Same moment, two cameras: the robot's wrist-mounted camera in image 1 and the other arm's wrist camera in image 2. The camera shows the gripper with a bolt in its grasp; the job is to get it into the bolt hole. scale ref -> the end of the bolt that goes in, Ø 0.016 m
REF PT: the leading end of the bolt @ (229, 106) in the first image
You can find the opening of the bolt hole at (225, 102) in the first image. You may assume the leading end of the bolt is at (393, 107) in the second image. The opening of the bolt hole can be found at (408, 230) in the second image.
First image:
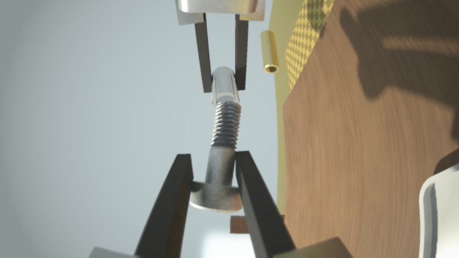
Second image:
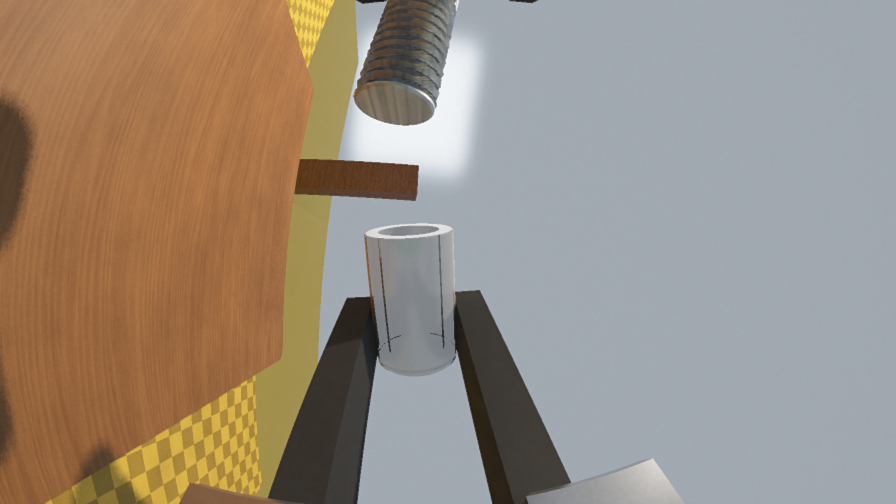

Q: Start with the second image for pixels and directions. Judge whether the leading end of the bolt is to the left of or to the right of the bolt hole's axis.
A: left
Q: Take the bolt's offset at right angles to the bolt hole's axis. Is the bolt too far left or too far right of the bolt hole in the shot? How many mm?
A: Left, 2 mm
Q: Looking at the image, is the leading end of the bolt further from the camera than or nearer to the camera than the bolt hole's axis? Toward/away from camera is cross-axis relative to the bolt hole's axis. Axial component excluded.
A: nearer
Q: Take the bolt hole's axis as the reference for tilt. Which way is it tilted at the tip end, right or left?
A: left
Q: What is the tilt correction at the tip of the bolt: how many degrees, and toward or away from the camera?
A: 17° away from the camera
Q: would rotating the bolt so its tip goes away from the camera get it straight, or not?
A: yes
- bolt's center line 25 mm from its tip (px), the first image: (223, 144)
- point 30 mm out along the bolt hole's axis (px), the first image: (228, 131)
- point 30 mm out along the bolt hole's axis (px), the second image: (403, 115)
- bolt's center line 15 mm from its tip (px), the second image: (409, 48)
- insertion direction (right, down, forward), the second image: [0.03, 0.97, 0.23]
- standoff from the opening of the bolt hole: 27 mm
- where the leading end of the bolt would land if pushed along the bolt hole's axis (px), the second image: (400, 250)
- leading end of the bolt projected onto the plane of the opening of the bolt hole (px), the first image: (226, 79)
